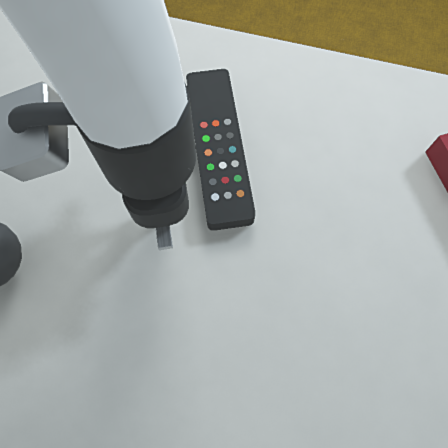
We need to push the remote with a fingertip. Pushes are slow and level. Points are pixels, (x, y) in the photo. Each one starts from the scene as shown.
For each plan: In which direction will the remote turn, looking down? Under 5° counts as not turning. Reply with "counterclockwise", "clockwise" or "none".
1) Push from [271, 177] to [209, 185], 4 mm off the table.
clockwise
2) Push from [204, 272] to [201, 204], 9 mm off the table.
none
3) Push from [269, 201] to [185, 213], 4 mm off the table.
clockwise
